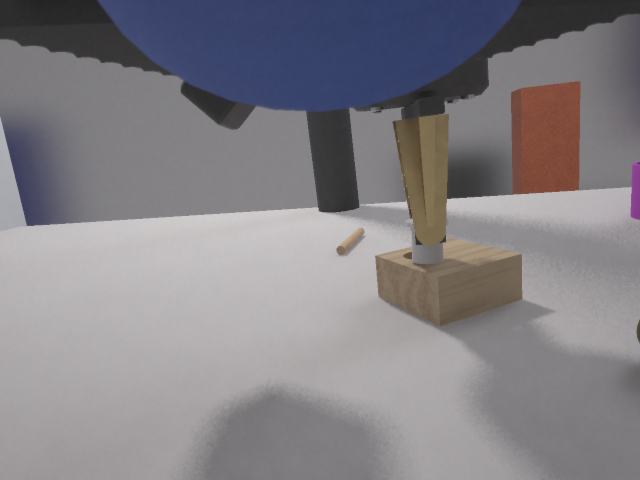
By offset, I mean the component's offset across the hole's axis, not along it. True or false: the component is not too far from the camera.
True
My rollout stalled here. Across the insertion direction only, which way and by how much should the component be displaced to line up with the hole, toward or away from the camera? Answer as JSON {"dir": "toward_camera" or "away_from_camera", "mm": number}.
{"dir": "away_from_camera", "mm": 12.7}
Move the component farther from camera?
Yes
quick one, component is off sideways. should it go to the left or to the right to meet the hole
to the left
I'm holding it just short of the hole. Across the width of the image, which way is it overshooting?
To the right.
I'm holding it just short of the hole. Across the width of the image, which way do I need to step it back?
To the left.
